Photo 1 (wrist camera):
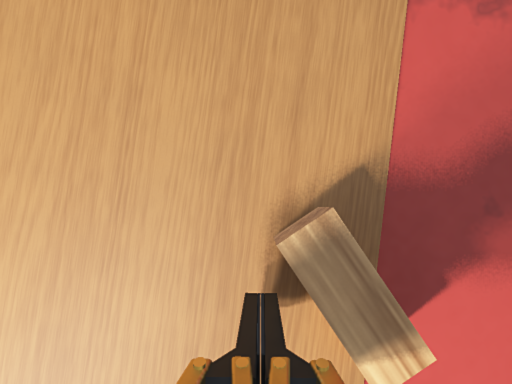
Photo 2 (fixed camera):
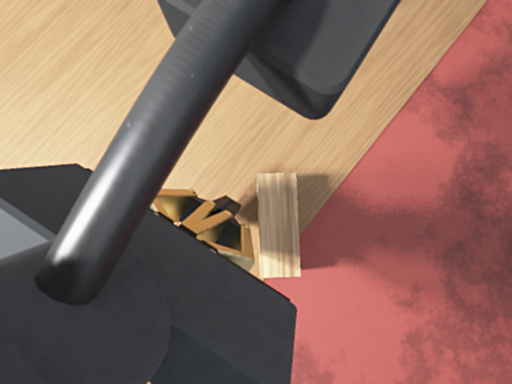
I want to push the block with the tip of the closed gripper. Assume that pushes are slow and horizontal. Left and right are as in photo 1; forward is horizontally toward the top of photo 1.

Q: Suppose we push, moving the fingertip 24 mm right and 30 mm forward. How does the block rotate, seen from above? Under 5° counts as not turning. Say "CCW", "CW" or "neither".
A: CW
